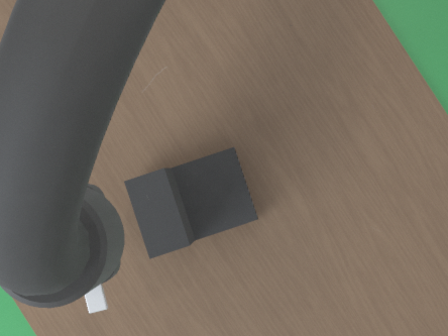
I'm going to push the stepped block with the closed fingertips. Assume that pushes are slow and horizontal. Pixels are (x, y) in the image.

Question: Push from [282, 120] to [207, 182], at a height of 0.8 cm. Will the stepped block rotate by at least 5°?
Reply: No.
